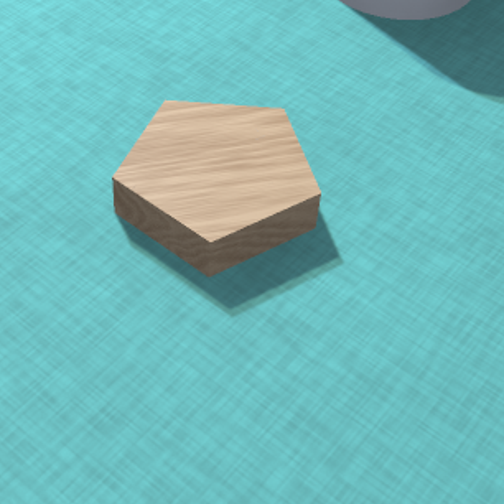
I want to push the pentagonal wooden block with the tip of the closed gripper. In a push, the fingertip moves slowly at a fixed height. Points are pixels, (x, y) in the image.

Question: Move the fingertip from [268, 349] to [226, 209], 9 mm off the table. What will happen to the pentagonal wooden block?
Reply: It slides along with almost no turn.
